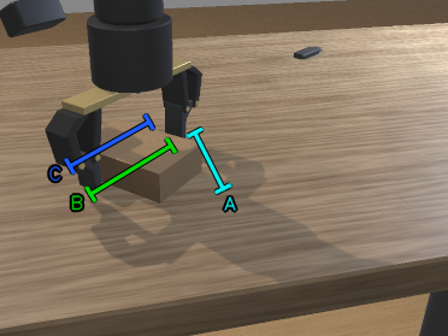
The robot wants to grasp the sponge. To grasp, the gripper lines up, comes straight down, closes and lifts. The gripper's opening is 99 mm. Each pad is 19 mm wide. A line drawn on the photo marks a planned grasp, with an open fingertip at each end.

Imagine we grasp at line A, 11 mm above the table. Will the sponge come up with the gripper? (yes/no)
no
